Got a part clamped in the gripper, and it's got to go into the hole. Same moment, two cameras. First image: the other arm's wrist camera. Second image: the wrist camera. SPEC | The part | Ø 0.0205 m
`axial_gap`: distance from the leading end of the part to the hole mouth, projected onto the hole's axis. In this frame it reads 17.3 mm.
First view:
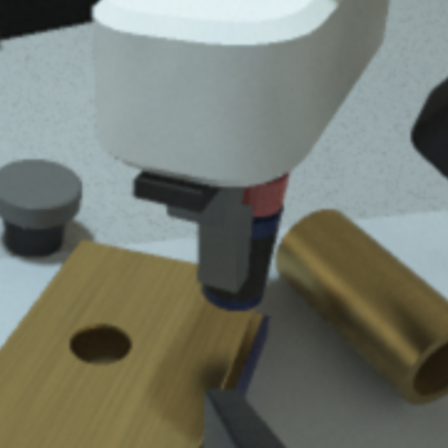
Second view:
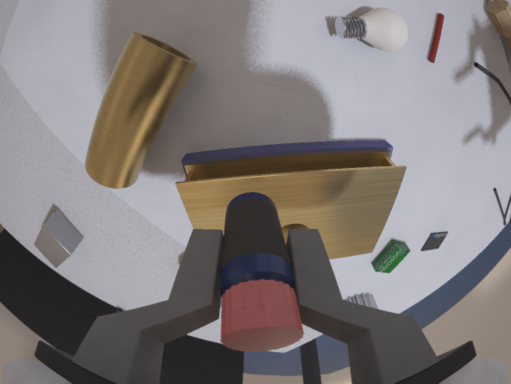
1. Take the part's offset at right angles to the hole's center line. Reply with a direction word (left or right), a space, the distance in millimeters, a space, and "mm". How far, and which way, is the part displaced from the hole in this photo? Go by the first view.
right 42.9 mm

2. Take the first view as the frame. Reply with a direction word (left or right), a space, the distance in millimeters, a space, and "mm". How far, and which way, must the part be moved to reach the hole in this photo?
left 42.9 mm

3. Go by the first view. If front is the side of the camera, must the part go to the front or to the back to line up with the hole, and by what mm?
To the front, 8.2 mm.

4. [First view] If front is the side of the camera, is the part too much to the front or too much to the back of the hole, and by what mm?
Too much to the back, 8.2 mm.

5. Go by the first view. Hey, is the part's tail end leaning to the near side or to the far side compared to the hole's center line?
Near side

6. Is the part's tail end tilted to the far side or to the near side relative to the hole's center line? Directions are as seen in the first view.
Near side

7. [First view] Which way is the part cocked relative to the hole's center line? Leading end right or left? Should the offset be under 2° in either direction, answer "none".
Left

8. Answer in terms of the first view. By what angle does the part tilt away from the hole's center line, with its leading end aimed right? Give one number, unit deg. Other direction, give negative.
-4.9
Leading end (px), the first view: (230, 294)
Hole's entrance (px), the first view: (100, 343)
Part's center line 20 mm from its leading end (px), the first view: (239, 248)
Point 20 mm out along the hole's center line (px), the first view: (99, 297)
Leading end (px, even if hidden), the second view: (251, 211)
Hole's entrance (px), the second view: (293, 235)
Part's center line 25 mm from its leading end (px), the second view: (255, 257)
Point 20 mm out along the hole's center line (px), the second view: (297, 264)
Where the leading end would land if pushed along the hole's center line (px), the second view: (251, 186)
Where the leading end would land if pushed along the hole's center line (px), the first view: (227, 334)
